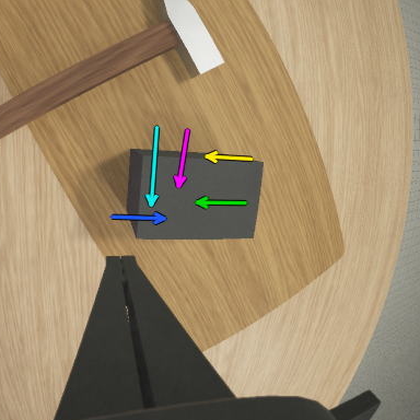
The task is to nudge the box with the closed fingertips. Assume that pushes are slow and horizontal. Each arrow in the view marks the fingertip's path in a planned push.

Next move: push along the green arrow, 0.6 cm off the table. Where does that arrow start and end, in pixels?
From [245, 203] to [197, 202]

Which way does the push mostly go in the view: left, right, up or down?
left

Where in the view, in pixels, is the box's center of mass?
[187, 189]

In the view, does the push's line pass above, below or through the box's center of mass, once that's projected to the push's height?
Below it

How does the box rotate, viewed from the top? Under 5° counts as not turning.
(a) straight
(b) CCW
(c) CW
c
